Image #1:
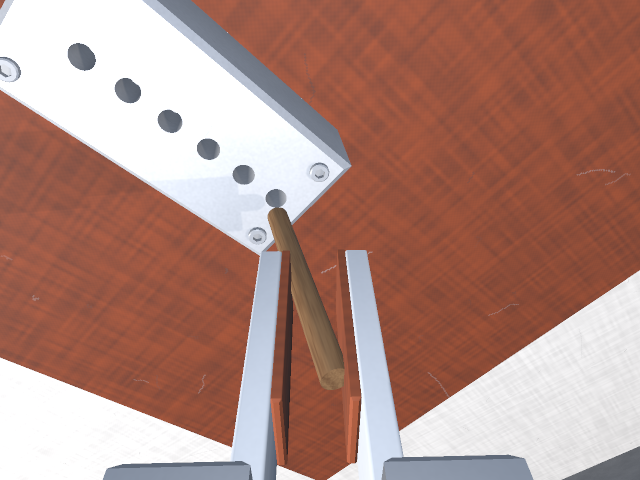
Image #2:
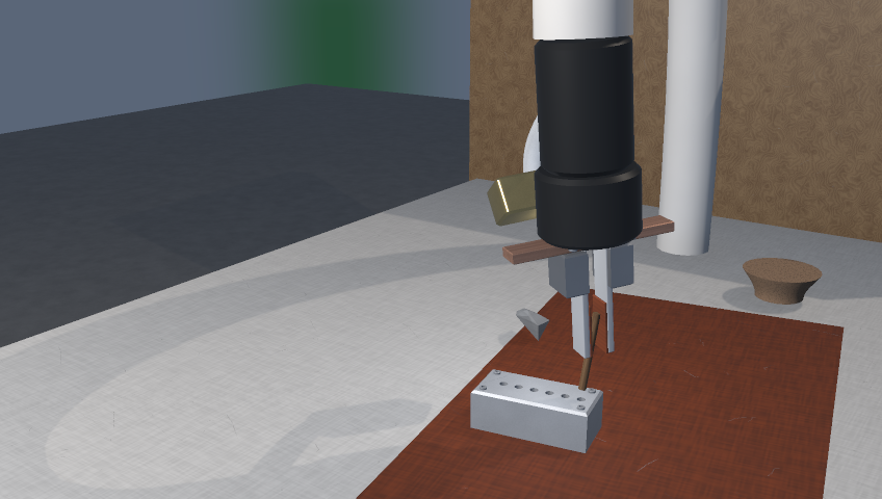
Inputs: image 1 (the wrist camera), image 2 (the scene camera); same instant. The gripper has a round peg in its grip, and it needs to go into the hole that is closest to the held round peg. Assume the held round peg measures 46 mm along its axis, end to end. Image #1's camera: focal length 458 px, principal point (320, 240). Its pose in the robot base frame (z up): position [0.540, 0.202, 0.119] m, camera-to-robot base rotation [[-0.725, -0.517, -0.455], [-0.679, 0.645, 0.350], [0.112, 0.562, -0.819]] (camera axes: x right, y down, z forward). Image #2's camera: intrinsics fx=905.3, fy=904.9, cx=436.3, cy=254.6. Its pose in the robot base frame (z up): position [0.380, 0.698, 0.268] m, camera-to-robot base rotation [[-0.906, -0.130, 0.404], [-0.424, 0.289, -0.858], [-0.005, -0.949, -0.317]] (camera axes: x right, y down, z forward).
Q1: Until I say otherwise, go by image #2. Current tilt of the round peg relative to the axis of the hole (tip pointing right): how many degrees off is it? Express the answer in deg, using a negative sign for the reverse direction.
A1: -7

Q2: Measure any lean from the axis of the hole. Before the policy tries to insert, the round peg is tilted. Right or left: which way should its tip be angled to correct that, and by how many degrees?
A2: Right, 7 degrees

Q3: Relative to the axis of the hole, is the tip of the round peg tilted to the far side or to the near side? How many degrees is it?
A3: 4° to the near side
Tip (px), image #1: (277, 216)
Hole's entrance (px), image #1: (276, 198)
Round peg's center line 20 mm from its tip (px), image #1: (296, 269)
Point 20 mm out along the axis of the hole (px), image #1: (279, 247)
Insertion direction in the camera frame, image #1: [-0.11, -0.56, 0.82]
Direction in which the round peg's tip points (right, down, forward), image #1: [-0.25, -0.55, 0.80]
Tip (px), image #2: (582, 388)
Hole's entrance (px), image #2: (581, 399)
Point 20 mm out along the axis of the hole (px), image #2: (582, 367)
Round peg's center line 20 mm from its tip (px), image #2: (588, 356)
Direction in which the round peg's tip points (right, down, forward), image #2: [-0.13, 0.95, 0.27]
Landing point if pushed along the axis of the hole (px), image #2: (581, 399)
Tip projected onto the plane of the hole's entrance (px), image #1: (276, 200)
